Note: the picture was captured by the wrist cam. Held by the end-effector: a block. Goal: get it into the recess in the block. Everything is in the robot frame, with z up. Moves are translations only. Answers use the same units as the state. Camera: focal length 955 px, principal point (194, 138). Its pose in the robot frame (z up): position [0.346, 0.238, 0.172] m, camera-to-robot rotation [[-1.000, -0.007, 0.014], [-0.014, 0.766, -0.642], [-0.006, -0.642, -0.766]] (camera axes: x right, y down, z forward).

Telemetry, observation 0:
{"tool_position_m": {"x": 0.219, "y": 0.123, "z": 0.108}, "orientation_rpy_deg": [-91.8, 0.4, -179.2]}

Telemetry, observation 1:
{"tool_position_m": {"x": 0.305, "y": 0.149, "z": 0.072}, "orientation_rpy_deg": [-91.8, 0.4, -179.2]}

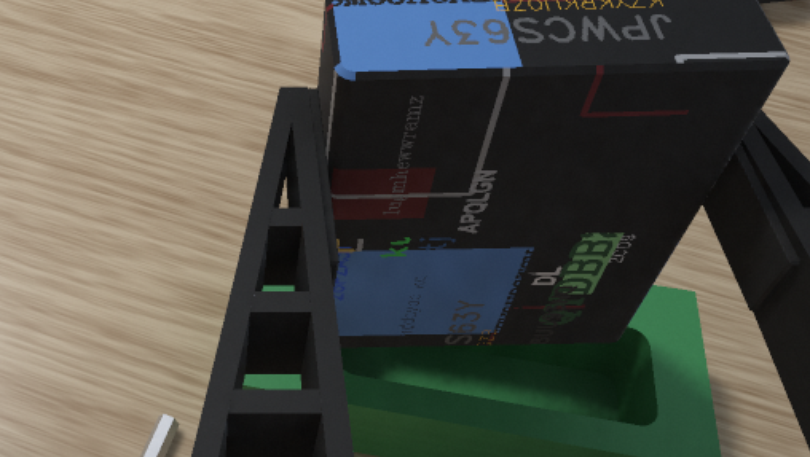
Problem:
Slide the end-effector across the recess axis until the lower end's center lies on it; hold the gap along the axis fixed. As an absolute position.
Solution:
{"x": 0.297, "y": 0.152, "z": 0.072}
